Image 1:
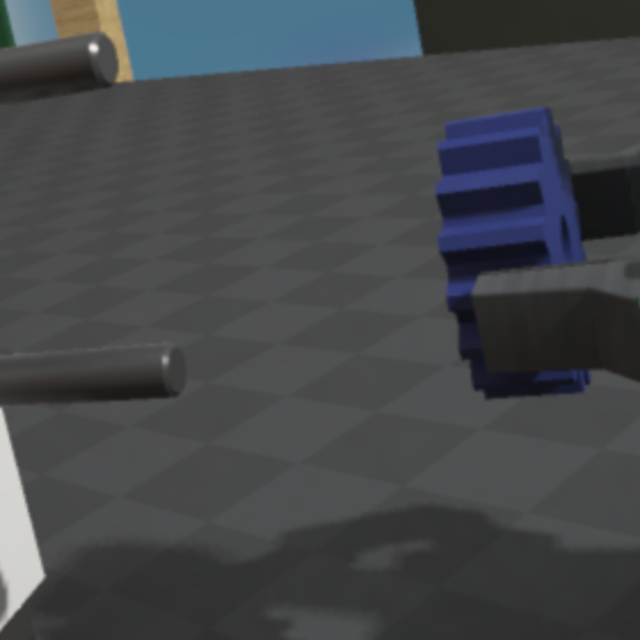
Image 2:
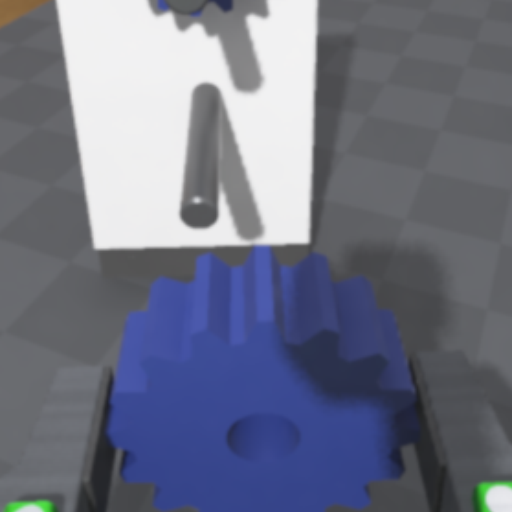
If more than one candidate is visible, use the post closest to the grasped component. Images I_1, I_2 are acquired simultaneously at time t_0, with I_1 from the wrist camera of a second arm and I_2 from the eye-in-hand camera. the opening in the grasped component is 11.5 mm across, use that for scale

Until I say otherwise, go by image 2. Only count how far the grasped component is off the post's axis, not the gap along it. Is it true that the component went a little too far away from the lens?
No
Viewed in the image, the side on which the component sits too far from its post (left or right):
Right
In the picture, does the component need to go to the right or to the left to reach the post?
It needs to go to the left.
